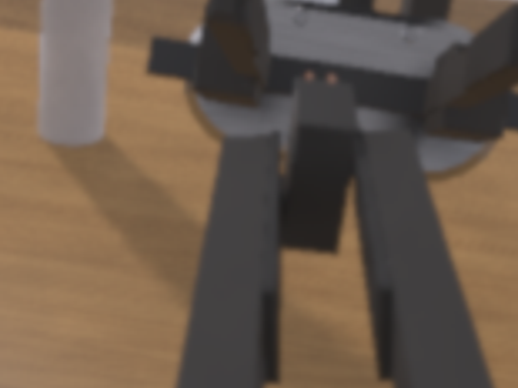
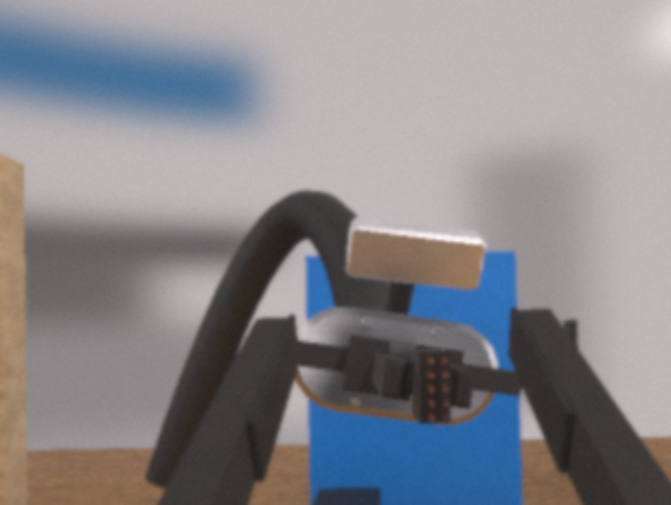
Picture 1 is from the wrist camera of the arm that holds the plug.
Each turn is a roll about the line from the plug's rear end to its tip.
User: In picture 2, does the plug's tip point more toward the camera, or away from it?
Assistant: toward

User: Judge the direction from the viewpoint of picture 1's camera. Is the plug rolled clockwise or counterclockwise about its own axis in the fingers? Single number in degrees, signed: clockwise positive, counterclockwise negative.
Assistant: 9.4

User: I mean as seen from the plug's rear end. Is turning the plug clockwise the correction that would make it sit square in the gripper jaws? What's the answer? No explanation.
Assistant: no

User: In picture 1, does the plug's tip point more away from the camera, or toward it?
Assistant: away
